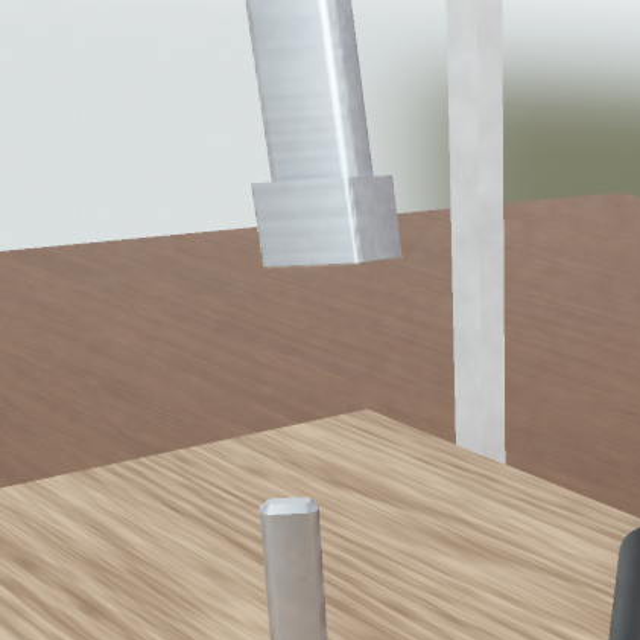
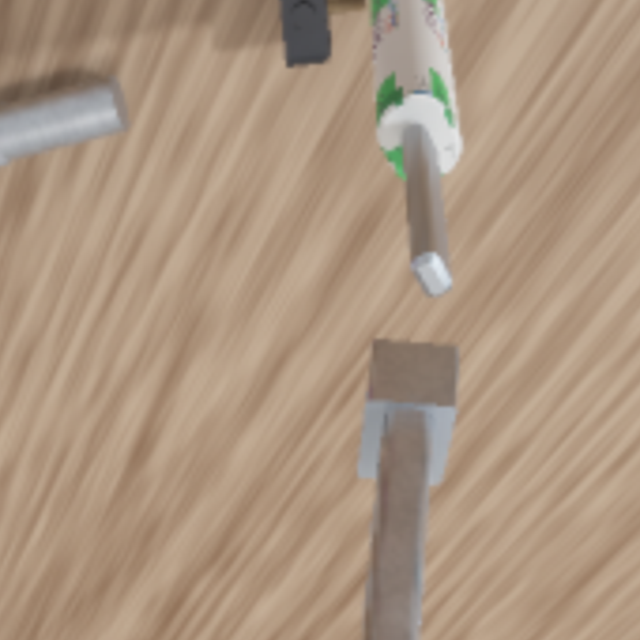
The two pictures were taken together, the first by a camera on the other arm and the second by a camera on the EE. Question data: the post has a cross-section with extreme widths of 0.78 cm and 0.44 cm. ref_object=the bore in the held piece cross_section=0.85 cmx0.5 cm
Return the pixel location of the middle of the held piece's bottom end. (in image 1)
(334, 263)

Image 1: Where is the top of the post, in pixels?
(288, 500)

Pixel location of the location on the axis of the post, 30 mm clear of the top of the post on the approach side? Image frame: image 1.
(272, 284)

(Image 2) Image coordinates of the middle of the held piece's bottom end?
(410, 382)

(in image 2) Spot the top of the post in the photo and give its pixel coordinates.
(431, 279)

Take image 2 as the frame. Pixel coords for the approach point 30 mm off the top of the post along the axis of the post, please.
(443, 407)

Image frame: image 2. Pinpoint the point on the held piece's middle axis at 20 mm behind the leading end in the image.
(400, 501)

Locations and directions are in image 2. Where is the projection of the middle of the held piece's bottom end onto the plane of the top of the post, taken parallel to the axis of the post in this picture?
(400, 243)

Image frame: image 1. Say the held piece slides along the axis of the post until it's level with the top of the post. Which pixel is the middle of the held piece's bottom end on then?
(347, 494)

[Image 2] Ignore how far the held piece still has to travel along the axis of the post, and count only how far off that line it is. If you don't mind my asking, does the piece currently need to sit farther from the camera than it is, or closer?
farther

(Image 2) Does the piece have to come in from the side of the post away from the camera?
No

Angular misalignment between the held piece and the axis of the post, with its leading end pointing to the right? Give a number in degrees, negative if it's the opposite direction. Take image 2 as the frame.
6.3

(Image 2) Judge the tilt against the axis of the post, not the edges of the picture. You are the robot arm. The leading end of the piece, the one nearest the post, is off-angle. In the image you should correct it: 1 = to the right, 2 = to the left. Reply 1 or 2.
2

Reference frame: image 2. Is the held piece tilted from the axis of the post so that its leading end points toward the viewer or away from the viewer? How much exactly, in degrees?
7.3° toward

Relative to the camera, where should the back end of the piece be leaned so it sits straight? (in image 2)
Toward the camera

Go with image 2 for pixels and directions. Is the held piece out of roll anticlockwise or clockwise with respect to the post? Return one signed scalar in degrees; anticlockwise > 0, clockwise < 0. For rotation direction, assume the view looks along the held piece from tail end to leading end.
-32.7

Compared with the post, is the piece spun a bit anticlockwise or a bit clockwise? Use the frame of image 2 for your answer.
clockwise

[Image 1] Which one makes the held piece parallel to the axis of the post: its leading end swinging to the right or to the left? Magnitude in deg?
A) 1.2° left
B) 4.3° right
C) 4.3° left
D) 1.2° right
C

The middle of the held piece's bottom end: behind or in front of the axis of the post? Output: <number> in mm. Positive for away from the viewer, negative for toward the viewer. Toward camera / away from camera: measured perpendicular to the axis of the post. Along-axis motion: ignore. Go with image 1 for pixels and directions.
1.2

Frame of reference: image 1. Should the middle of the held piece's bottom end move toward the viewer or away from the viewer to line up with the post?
toward

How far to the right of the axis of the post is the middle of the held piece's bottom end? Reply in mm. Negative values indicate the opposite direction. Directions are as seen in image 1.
7.8
